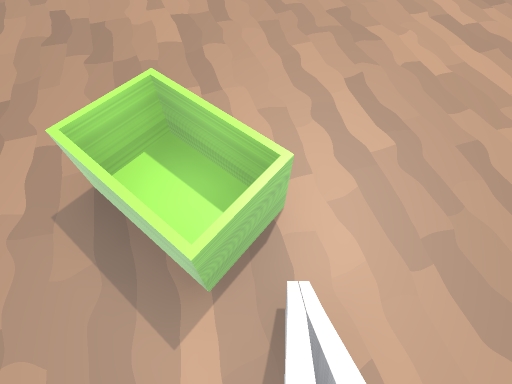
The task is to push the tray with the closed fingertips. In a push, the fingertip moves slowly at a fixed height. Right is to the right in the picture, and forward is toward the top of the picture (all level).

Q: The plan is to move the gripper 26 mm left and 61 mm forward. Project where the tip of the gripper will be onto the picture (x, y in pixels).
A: [240, 184]

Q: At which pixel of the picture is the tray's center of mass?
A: [180, 178]

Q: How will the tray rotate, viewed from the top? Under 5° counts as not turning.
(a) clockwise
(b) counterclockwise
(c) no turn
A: b
